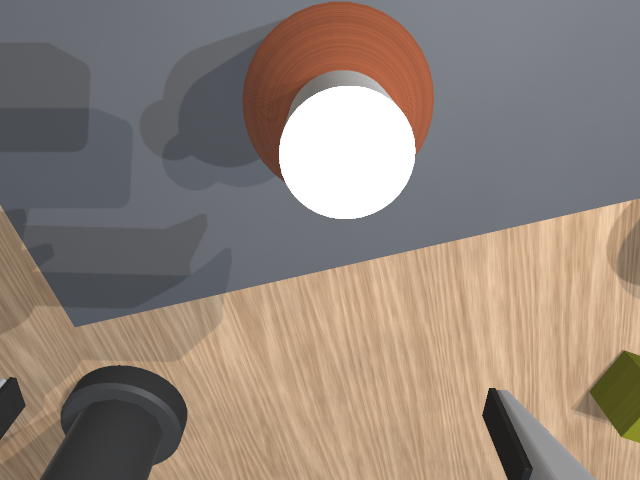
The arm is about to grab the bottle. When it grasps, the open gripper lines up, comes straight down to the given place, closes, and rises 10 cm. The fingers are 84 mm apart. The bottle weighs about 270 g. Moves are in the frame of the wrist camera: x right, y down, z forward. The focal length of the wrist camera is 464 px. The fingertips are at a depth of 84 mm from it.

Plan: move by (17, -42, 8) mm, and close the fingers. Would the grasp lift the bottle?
No
